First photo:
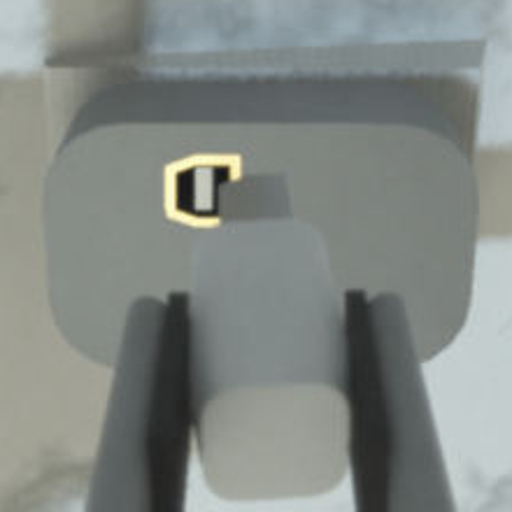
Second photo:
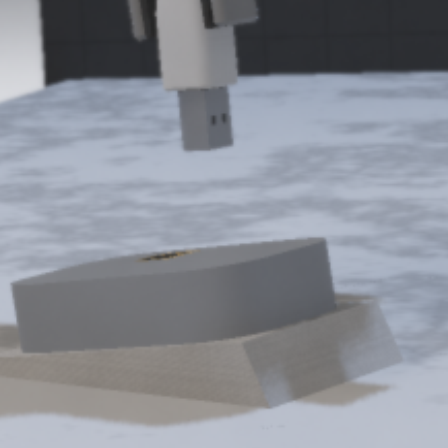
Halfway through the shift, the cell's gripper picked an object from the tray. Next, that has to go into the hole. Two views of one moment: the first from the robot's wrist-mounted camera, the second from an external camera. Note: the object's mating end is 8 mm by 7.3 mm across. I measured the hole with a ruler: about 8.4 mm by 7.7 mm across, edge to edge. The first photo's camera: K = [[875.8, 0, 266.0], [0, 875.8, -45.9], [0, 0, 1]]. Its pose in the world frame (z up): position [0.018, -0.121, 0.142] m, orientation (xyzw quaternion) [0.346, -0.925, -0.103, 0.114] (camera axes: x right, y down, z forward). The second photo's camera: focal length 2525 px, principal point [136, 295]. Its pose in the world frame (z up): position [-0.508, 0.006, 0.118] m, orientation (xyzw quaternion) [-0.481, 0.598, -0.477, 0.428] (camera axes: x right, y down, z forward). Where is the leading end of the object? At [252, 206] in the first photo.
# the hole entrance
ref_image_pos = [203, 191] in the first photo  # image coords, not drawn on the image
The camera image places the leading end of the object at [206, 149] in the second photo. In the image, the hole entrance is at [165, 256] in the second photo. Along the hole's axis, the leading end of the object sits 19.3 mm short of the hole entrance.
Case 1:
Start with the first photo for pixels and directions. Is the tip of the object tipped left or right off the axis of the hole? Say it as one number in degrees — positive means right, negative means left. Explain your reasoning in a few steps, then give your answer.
Tip at [252, 206]
30 mm back along its center line: [272, 411]
If it were straight, that would be at [248, 419]
The difference has a component of 22.9 px right
At about 12.99 px/mm, that's 22.9 / 12.99 = 1.8 mm
Its rear end leans asin(1.8 / 30) = 3° that way, so its tip points left
So: -3

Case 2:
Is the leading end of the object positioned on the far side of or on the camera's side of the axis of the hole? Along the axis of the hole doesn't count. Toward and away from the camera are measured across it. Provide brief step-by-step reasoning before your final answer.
The first photo: tip at [252, 206], hole at [203, 191]
The second photo: tip at [206, 149], hole at [165, 256]
Let g be the gap along the axis, d the offset away from the first photo's camera, and s the offset to the right in the first photo
s ≈ 6.0 mm
In the first photo it looks 1.0 mm out along the axis: 0.52 g + 0.86 d - 0.04 s = 1.0
In the second photo it looks 19.5 mm out along the axis: 1.0 g - 0.06 d - 0.05 s = 19.5
Solving: g = 19.2 mm, d = -10.2 mm
So: Camera's side

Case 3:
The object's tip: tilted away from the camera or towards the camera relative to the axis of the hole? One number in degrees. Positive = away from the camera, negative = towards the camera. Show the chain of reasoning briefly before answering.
Tip at [252, 206]
30 mm back along its center line: [272, 411]
If it were straight, that would be at [248, 419]
The difference has a component of 8.4 px towards the camera
At about 10.68 px/mm, that's 8.4 / 10.68 = 0.8 mm
Its rear end leans asin(0.8 / 30) = 2° that way, so its tip points away from the camera
So: 2

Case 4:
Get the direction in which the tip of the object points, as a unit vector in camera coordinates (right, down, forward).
[-0.07, -0.25, 0.97]

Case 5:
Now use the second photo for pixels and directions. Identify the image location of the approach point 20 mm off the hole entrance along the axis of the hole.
[149, 155]

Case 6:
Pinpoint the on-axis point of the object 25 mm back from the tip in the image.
[194, 21]

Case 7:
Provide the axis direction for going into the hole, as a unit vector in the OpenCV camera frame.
[0.16, 0.98, 0.09]

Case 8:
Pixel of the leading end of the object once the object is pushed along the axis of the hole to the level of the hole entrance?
[221, 245]

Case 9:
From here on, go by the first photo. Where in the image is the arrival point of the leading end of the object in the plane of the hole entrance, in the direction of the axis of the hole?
[253, 125]

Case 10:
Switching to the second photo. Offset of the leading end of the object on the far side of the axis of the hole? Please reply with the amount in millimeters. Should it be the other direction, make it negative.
3.5

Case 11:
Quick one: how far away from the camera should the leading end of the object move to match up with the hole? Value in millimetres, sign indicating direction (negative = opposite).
-3.5
